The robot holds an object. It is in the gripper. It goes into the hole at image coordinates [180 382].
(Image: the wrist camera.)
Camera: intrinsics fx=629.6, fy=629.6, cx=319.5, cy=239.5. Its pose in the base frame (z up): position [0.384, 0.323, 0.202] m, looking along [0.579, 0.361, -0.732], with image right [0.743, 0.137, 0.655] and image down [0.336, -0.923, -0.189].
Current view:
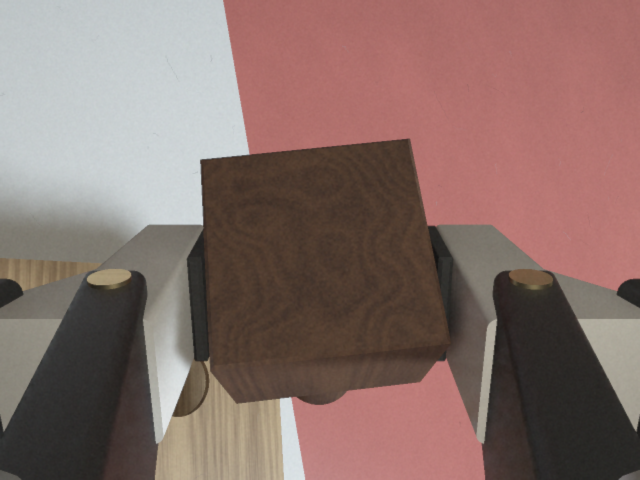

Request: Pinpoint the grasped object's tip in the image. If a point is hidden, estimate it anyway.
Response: [318, 370]
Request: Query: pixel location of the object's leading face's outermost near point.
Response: [292, 375]
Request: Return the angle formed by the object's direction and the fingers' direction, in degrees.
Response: 42 degrees
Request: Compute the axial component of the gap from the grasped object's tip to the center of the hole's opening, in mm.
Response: 42.5 mm
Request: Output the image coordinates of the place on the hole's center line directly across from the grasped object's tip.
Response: [270, 377]
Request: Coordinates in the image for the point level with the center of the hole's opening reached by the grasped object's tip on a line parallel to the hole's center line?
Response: [225, 375]
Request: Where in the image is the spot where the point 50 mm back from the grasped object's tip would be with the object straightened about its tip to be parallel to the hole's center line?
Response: [492, 360]
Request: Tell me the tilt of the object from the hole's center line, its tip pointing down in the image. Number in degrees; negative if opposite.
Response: 11
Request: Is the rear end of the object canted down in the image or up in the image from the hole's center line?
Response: Up
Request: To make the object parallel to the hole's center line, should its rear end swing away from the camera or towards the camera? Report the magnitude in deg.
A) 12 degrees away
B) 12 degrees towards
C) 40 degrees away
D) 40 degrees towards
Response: C
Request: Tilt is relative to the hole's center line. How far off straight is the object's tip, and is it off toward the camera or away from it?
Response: 40°, away from the camera
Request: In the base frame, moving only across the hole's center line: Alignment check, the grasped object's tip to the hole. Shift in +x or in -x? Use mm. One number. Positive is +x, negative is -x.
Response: -14.1
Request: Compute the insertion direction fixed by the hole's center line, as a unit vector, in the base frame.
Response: [0.00, 0.00, -1.00]
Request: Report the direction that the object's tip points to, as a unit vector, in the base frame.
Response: [0.66, -0.03, -0.75]
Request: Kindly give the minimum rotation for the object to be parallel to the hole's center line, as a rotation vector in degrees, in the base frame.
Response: [2, 42, 0]
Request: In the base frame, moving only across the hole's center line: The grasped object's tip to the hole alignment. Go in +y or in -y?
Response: -y
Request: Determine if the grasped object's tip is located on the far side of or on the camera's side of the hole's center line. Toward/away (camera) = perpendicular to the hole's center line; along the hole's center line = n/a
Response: Far side
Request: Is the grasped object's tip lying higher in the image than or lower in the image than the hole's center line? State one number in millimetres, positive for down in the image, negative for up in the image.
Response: -1.2
